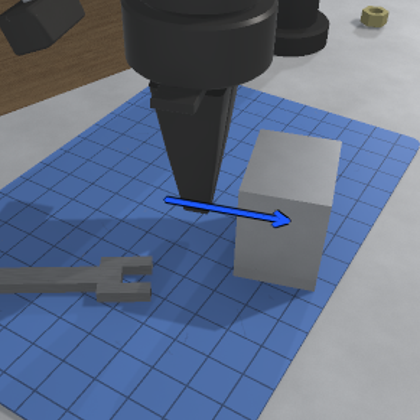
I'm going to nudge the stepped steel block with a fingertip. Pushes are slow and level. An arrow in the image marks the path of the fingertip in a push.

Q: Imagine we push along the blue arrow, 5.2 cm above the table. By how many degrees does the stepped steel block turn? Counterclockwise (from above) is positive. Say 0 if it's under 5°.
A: 27
